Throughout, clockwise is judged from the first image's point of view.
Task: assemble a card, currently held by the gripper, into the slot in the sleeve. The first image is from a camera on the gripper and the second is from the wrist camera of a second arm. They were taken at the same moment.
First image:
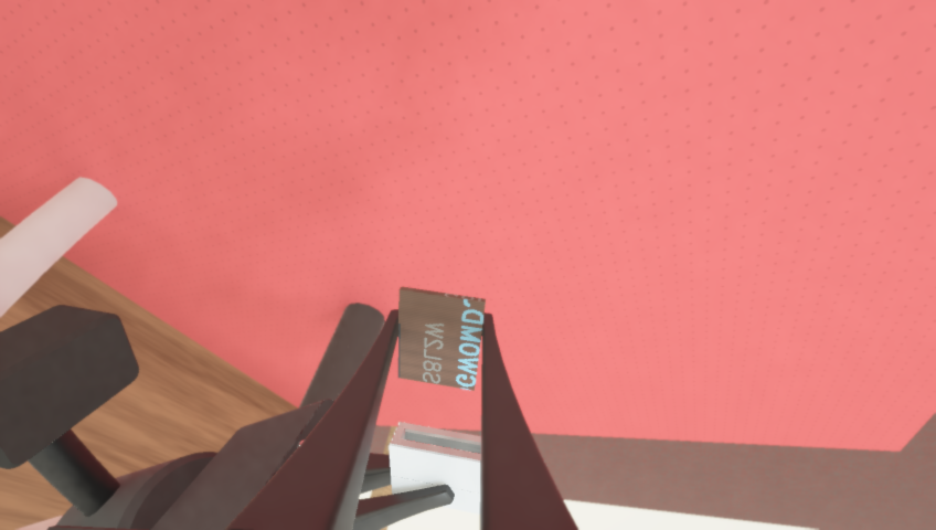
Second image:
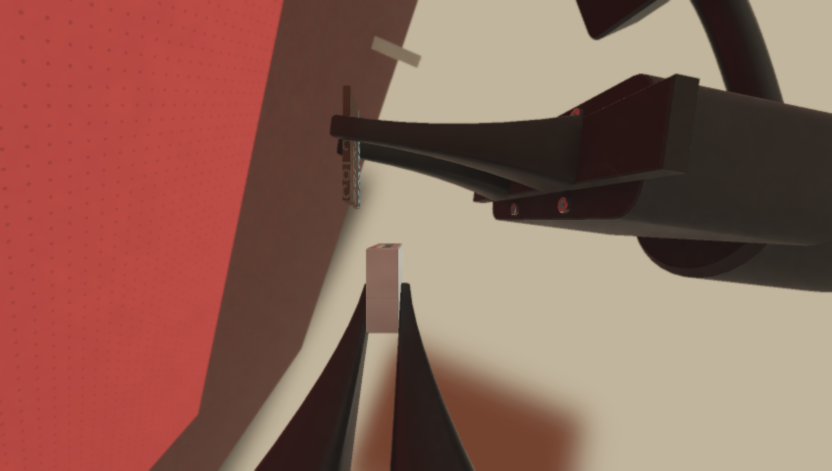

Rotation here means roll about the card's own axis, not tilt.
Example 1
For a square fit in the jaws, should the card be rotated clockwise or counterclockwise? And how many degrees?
counterclockwise, 6°
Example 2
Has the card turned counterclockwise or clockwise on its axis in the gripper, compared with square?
clockwise
